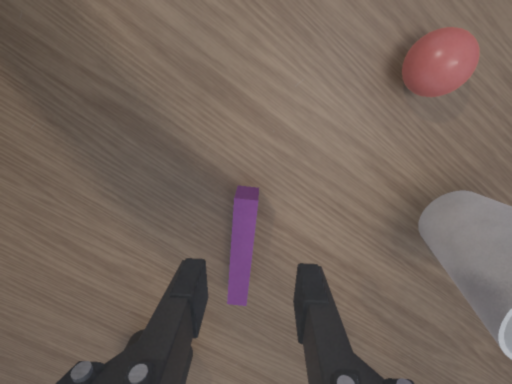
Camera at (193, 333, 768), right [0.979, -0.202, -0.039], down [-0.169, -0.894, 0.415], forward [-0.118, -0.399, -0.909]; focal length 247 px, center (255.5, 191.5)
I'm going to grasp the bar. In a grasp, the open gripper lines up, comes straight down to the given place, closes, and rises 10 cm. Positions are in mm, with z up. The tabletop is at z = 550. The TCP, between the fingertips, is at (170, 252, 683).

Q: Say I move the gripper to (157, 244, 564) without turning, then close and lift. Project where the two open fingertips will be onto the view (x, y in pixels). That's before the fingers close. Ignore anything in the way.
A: (223, 191) and (267, 193)

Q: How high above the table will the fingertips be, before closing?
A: 14 mm

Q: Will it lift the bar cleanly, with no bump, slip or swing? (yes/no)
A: yes
